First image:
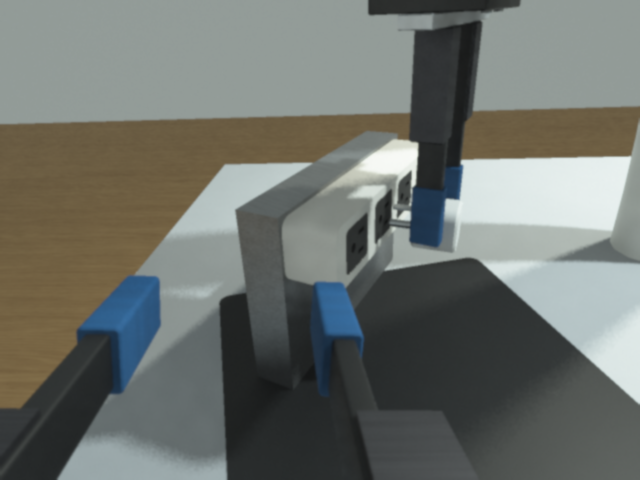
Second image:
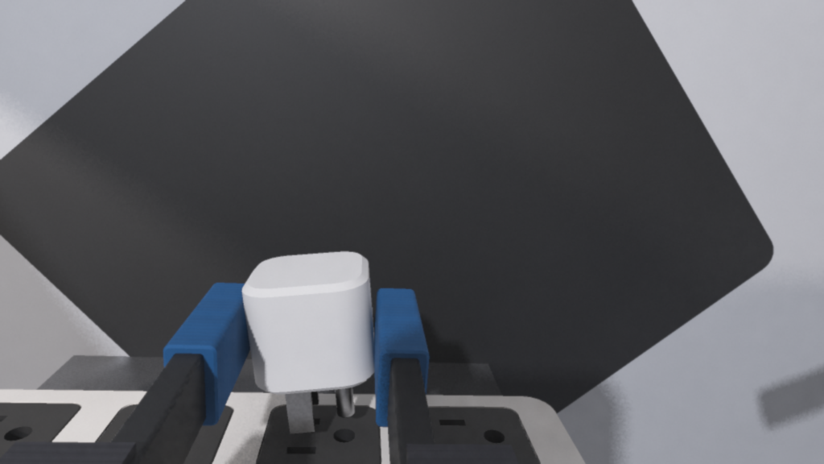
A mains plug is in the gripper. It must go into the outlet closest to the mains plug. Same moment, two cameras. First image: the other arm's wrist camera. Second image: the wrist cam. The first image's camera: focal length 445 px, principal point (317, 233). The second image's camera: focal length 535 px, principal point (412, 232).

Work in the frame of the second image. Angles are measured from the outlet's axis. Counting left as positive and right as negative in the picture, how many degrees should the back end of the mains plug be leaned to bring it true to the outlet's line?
-7°
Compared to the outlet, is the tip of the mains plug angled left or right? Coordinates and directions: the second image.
Right.
